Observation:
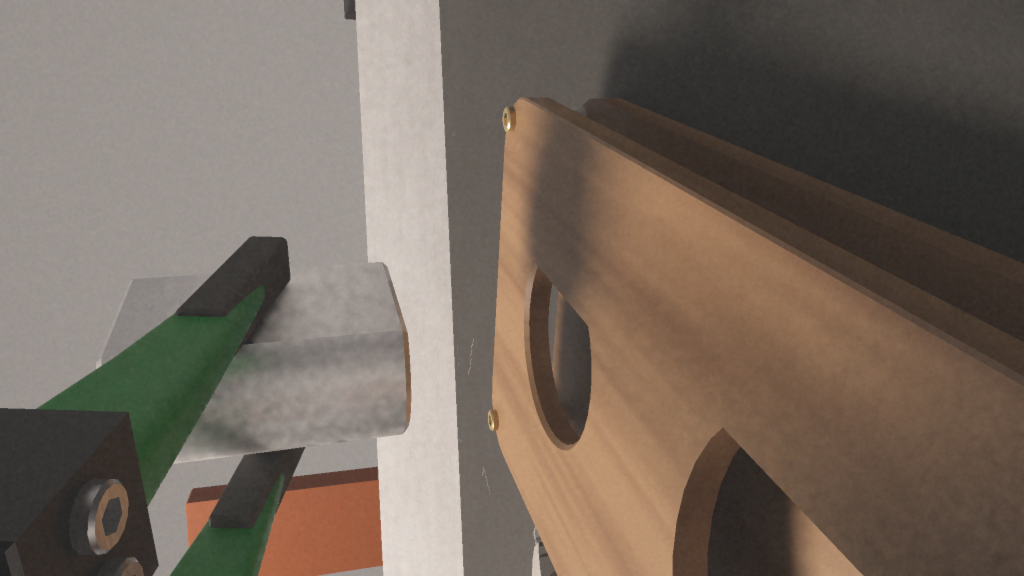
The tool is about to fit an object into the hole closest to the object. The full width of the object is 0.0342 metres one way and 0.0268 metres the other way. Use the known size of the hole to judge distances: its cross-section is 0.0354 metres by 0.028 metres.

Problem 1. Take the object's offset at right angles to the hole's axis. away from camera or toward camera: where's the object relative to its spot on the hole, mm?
away from camera, 8 mm
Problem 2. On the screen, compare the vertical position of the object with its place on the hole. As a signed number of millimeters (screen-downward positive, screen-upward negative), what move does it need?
+3 mm
